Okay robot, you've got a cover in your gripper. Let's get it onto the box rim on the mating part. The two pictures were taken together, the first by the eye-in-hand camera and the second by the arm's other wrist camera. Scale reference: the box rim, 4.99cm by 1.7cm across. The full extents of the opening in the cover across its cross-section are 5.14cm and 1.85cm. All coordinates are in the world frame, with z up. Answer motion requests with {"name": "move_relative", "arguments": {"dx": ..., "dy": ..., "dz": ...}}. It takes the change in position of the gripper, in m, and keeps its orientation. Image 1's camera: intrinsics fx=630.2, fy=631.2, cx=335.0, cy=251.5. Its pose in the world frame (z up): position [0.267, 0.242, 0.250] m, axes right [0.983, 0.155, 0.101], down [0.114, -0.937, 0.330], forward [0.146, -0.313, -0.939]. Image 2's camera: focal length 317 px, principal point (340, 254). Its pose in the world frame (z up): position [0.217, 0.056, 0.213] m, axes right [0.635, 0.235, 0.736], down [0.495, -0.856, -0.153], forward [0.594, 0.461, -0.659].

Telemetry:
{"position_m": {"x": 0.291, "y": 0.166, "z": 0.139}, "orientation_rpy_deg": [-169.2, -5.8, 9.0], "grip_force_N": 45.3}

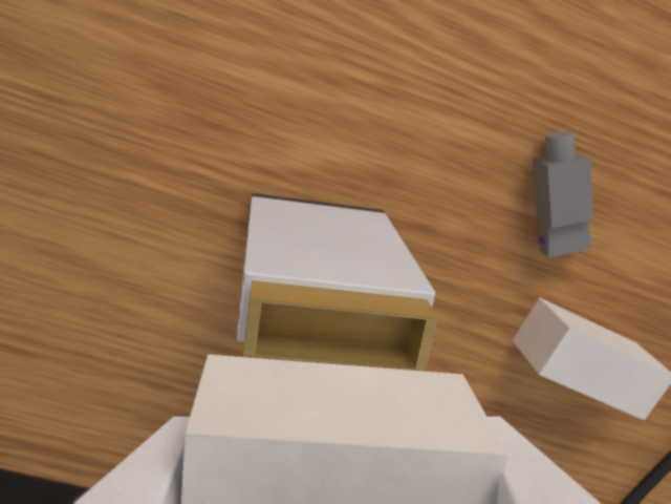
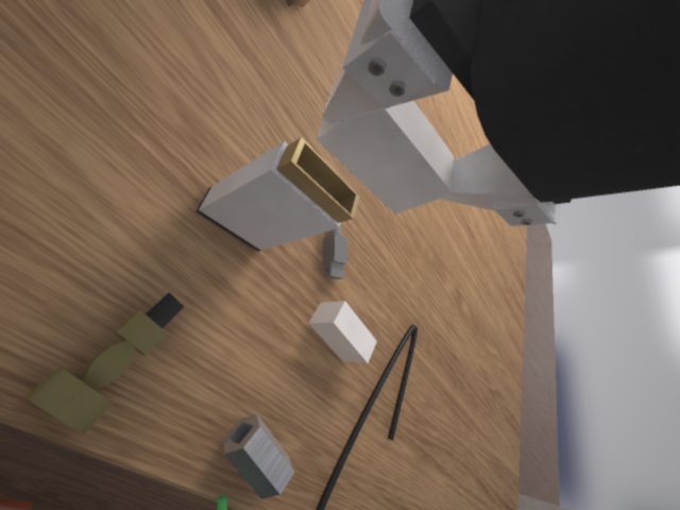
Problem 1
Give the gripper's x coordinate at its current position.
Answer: 0.291
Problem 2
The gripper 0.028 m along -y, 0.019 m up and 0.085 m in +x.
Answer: {"name": "move_relative", "arguments": {"dx": 0.085, "dy": -0.028, "dz": 0.019}}
